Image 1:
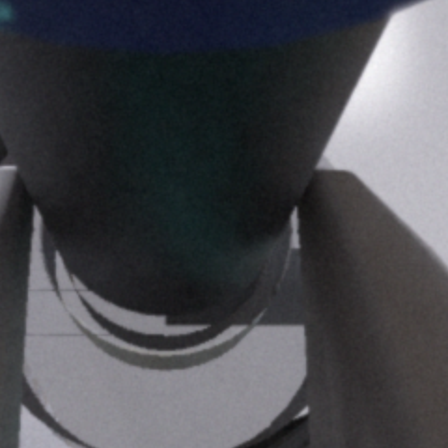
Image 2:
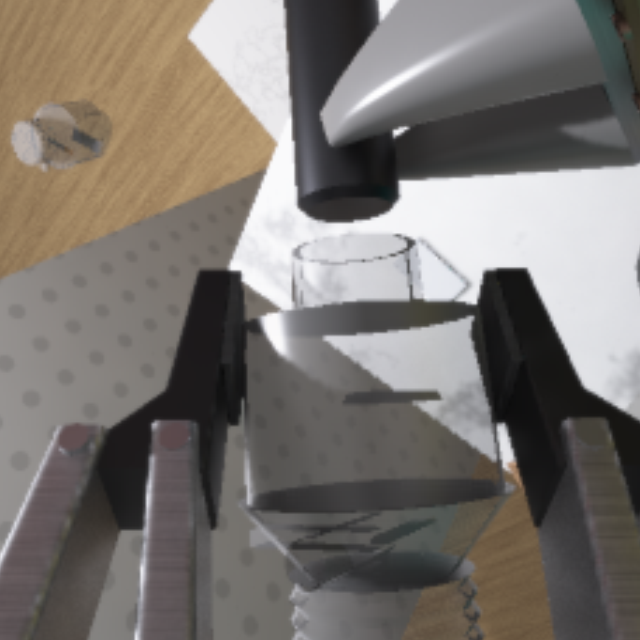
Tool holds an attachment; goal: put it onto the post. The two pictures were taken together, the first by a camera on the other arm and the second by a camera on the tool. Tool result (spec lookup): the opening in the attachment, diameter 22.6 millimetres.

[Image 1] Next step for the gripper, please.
It's lined up and straight, so push it straight on.
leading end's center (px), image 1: [166, 227]
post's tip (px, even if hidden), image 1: [165, 204]
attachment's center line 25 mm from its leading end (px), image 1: [165, 276]
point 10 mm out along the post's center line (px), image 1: [165, 230]
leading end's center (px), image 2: [353, 249]
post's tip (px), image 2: [349, 210]
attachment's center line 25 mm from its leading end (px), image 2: [363, 372]
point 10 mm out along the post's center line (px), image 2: [353, 256]
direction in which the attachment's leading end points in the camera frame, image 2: [-0.06, -0.95, 0.31]
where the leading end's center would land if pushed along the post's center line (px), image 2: [349, 210]
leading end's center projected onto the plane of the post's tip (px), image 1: [166, 204]
